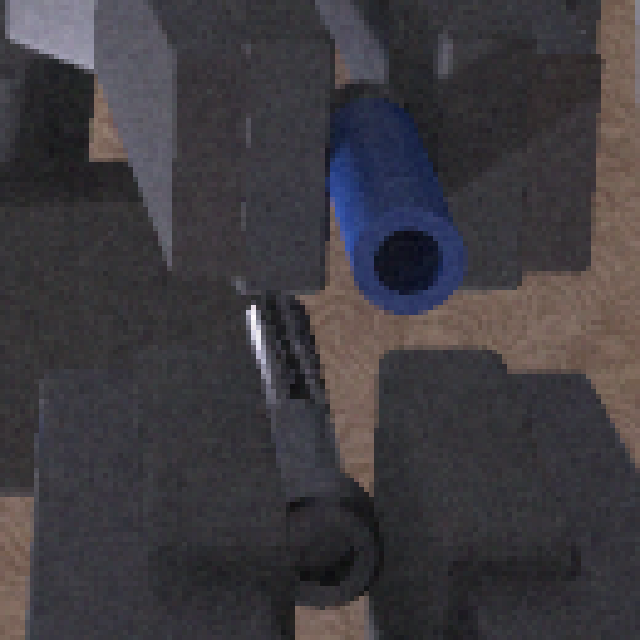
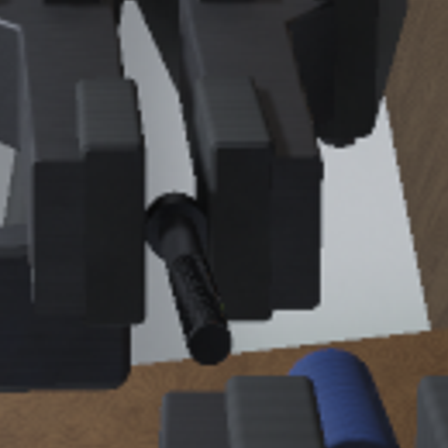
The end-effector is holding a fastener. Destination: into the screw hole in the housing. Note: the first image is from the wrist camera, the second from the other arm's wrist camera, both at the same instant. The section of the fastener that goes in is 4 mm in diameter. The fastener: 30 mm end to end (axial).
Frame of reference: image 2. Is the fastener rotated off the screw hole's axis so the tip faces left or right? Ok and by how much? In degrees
2° right
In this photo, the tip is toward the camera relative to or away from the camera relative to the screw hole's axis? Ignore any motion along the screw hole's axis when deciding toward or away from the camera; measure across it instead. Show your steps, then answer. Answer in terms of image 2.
Image 2: tip at x=210, y=344, screw hole at x=329, y=390
Image 1: tip at x=277, y=320, screw hole at x=408, y=262
Let g be the gap along the axis, d the offset away from image 2's camera, and s the offset to the right in image 2
s ≈ -8.4 mm
In image 2 it looks 6.4 mm out along the axis: 0.49 g - 0.87 d - 0.05 s = 6.4
In image 1 it looks -8.8 mm across the axis (right is positive): 0.57 d + 0.82 s = -8.8
Solving: g = 6.2 mm, d = -3.4 mm
=> toward
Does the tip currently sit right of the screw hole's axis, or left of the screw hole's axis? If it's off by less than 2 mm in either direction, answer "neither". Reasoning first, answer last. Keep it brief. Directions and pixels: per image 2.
Tip at x=210, y=344, screw hole at x=329, y=390
Gap along the axis ≈ 6.5 mm
Pushed straight in, it lands at x=218, y=382
Its miss has a component of 104.8 px left
Scale that way ≈ 12.51 px/mm
Offset = 104.8 / 12.51 = 8.4 mm
=> left
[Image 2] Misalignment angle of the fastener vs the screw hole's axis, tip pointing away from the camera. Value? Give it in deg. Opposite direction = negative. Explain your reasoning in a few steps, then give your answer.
Tip at x=210, y=344
30 mm back along its center line: x=174, y=222
If it were straight, that would be at x=180, y=205
The difference has a component of 13.8 px away from the camera
At about 9.41 px/mm, that's 13.8 / 9.41 = 1.5 mm
Its tail end leans asin(1.5 / 30) = 3° that way, so its tip points toward the camera
=> -3
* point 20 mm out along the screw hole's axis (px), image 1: x=459, y=409
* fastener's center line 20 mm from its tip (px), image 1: x=305, y=463
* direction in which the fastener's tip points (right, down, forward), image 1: [0.02, -0.16, 0.99]
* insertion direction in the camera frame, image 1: [0.00, -0.22, 0.98]
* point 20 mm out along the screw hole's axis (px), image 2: x=293, y=283
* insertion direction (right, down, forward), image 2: [0.05, 0.22, -0.98]
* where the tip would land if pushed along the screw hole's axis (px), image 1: x=268, y=276
